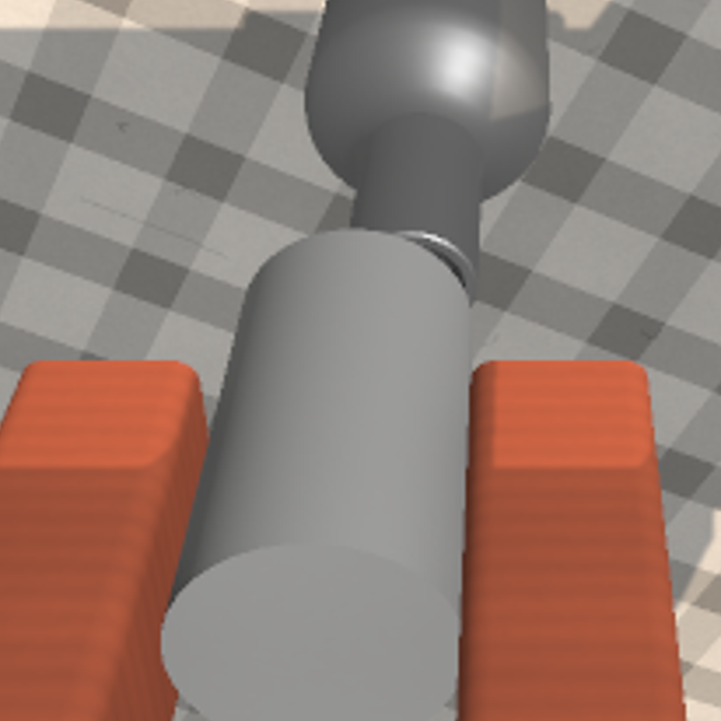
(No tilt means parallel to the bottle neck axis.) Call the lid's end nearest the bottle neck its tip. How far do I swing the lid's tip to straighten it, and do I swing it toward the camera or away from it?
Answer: 3°, toward the camera
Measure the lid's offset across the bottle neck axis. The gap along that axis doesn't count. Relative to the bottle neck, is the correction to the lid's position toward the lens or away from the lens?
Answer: Away from the lens
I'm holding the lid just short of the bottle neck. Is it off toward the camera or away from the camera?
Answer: It's off toward the camera.
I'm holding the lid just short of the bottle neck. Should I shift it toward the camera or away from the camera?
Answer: I should shift it away from the camera.
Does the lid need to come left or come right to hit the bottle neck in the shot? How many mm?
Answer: Right, 3.2 mm
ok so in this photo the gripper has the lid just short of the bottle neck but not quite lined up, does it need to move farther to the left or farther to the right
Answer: farther to the right
